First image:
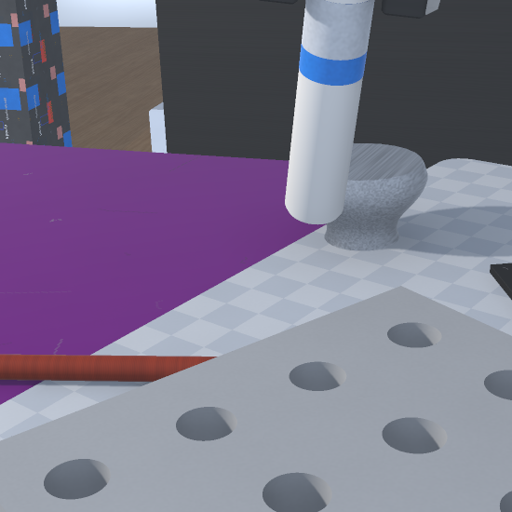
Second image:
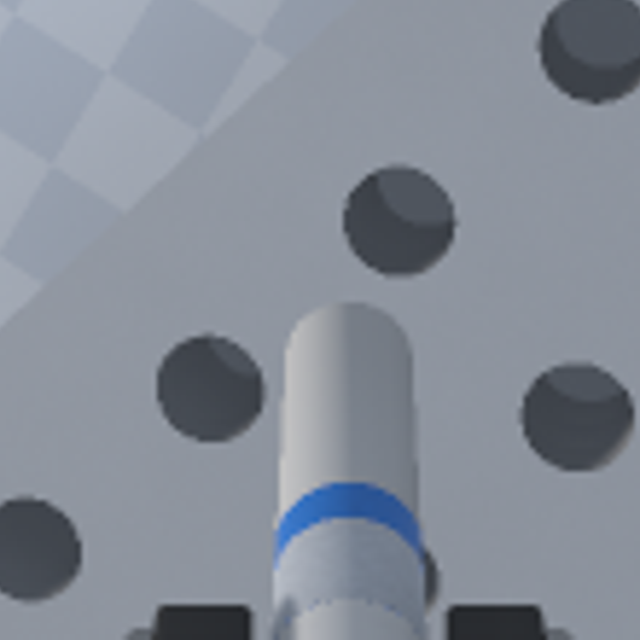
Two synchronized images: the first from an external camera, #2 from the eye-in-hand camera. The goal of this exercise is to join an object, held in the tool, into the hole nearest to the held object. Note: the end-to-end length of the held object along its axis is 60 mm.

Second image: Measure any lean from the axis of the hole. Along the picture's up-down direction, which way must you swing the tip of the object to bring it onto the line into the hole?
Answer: Downward
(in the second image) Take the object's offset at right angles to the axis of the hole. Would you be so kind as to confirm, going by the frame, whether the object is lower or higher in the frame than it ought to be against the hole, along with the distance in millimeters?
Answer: Lower, 3.8 mm
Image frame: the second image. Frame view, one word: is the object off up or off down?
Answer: down
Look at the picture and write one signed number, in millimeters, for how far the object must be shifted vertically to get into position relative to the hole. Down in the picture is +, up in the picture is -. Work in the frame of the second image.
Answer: -3.8 mm
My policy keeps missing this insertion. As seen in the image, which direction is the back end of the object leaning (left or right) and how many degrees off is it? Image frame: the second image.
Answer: Right, 8 degrees
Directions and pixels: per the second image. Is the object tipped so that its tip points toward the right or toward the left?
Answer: Its tip points toward the left.
